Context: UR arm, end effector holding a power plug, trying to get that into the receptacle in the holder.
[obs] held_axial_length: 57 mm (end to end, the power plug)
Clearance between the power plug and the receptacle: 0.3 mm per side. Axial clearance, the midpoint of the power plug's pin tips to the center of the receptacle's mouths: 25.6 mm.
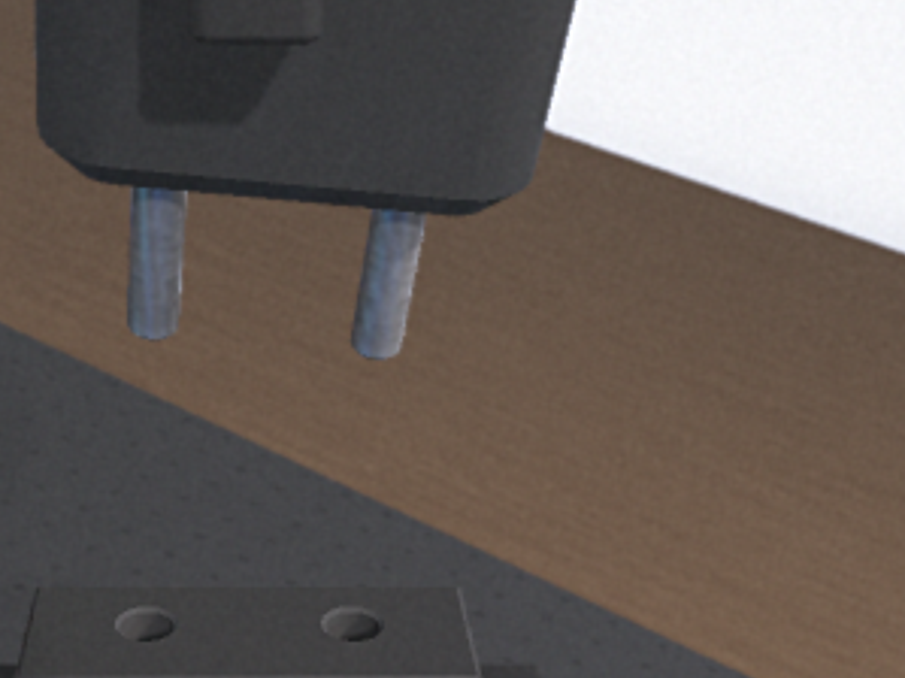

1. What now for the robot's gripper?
Swing the power plug's back end 5.1° to the left and 12.0° further from the camera, pivoting on its leading end. Move the power plug 1.2 mm to the left and 5.2 mm nearer to the camera. Then push it straight in.

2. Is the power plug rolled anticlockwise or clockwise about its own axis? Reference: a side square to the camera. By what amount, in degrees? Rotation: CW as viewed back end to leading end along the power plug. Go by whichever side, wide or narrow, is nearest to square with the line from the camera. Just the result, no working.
Anticlockwise, 2.8°

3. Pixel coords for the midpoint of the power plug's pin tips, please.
(263, 338)

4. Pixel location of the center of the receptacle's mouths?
(249, 623)

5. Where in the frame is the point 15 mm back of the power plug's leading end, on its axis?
(282, 176)

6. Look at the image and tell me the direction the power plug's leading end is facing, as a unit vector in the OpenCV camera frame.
[-0.09, 0.70, 0.71]

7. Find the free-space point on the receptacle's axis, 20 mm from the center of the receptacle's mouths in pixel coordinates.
(249, 425)

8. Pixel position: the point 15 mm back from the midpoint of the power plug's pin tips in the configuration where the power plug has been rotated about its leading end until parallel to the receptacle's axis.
(265, 160)

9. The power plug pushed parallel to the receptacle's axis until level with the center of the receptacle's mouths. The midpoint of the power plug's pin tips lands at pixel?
(262, 593)
